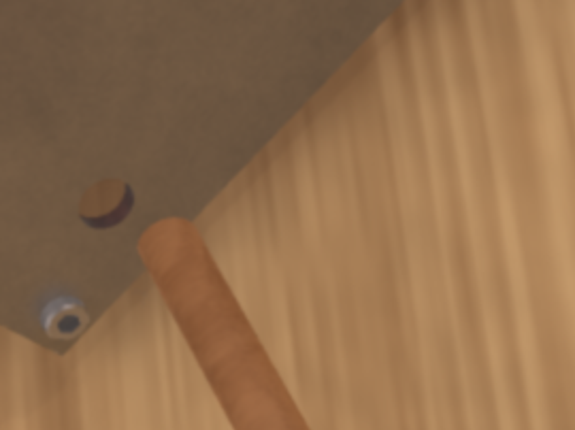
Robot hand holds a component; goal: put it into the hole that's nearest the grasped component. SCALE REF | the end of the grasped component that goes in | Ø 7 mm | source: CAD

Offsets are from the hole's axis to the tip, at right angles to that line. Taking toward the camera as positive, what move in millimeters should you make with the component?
-9 mm
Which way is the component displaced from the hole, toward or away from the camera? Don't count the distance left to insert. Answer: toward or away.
toward
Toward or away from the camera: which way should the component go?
Away from the camera
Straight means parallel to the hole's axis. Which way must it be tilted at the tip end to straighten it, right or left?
left
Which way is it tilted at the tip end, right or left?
right
